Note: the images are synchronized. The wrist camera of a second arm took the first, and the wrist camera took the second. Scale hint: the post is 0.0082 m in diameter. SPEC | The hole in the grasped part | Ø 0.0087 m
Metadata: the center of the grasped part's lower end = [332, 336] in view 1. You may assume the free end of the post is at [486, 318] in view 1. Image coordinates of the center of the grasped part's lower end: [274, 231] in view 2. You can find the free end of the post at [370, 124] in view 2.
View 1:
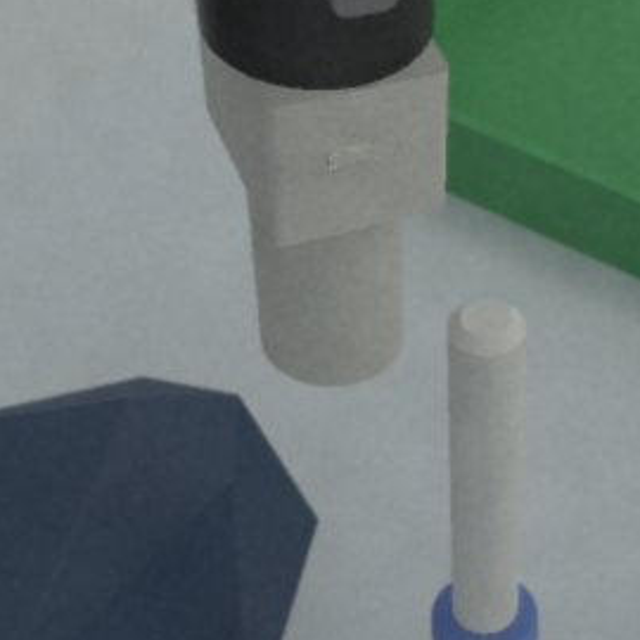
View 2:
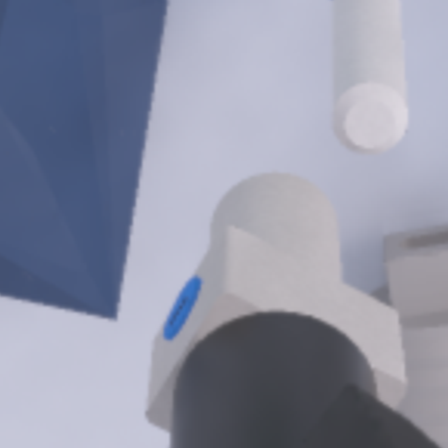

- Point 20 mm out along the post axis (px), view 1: [487, 168]
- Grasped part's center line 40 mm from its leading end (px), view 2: [275, 411]
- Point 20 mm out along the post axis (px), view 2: [373, 205]
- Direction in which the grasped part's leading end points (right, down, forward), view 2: [0.07, -0.57, 0.82]
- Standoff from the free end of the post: 0.7 mm
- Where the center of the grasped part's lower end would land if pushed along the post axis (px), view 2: [274, 228]
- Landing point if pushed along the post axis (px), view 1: [332, 341]
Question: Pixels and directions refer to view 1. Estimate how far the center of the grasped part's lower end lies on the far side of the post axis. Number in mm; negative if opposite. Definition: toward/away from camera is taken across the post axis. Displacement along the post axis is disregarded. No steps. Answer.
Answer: -2.6
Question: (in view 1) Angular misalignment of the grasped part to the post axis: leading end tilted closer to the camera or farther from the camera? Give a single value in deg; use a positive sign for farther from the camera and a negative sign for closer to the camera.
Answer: 0
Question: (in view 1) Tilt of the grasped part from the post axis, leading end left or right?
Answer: Left
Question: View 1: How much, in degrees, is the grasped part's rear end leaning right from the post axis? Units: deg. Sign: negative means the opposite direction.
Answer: +2
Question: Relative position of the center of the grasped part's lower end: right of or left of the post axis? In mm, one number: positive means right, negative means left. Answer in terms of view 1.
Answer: -15.6
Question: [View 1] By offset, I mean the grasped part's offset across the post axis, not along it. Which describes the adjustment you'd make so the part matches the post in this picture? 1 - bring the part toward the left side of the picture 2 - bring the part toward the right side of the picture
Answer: 2
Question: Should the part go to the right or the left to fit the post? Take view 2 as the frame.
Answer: It should go to the right.
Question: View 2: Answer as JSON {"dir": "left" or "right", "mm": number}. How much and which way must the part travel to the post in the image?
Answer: {"dir": "right", "mm": 10.2}
